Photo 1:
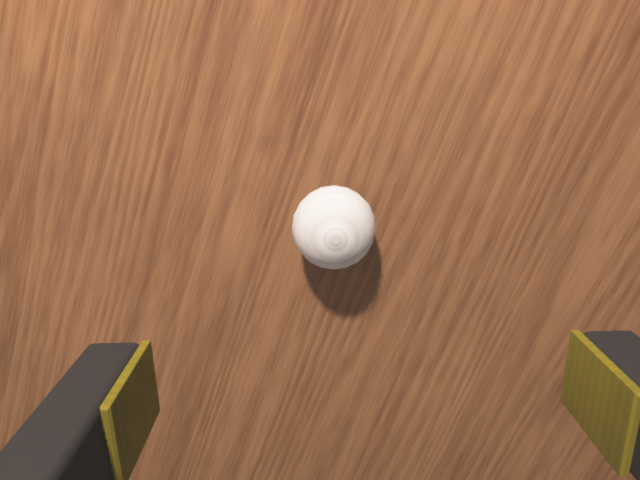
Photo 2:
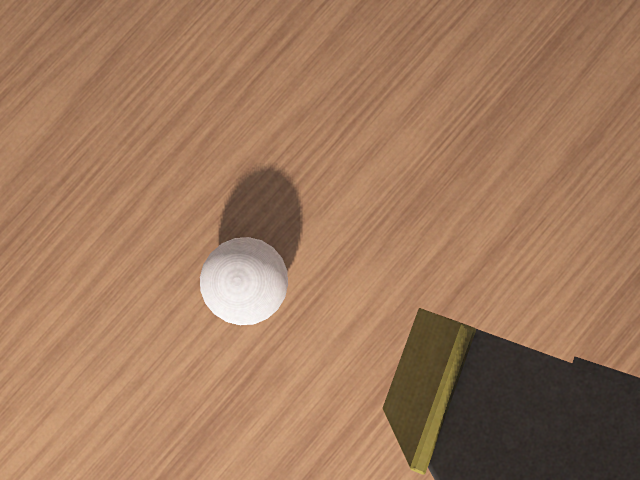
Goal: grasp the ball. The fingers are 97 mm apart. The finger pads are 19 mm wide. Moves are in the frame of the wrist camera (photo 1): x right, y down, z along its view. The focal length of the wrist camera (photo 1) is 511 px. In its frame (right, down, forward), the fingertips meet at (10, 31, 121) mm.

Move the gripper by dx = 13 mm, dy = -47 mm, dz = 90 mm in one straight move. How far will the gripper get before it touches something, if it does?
All the way
